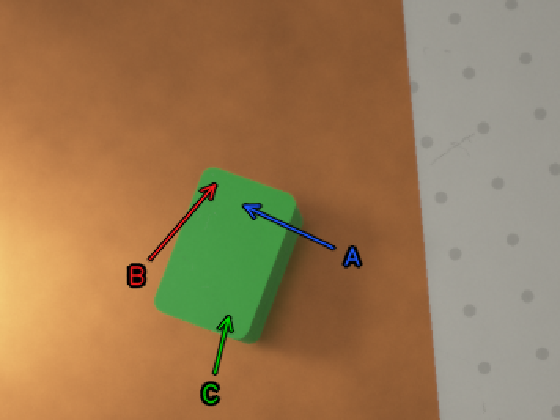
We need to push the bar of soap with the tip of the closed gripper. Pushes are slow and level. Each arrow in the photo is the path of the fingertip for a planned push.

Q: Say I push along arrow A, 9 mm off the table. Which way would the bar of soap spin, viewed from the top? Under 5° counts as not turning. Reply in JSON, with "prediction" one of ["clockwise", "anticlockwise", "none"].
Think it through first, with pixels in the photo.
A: The push goes from (333, 247) to (245, 206).
In the photo, it goes mostly left.
The center of mass is at (231, 259).
The push's line passes above the center of mass.
Pushing left, above the center of mass, turns it counterclockwise.
Answer: {"prediction": "anticlockwise"}
